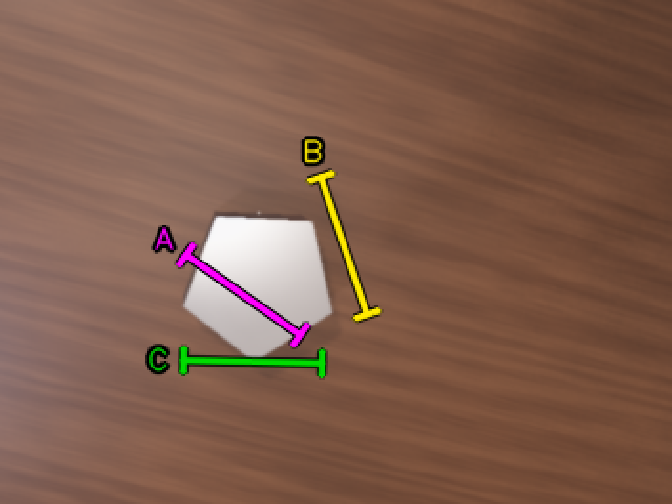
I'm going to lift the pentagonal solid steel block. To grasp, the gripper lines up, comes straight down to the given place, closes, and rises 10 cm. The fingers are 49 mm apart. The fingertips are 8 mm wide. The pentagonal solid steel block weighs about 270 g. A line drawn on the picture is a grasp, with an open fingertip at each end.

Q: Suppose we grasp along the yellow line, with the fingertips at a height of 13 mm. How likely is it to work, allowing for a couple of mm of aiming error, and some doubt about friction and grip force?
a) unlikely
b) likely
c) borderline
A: a
